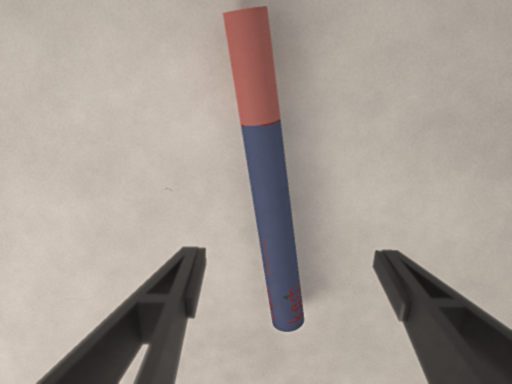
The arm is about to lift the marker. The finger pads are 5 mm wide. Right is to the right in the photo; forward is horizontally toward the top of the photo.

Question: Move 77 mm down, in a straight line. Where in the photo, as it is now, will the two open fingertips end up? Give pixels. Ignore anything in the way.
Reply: [226, 164] and [326, 166]

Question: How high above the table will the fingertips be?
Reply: -6 mm

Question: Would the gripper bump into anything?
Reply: Yes

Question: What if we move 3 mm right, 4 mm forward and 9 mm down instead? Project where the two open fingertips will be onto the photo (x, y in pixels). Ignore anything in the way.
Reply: [218, 226] and [375, 229]
